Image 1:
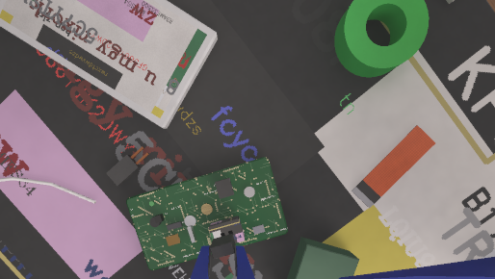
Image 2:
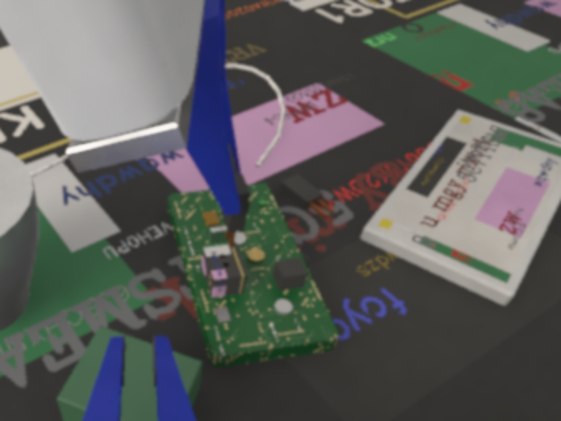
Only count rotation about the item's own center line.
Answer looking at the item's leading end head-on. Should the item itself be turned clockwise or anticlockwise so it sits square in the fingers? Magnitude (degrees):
17° anticlockwise
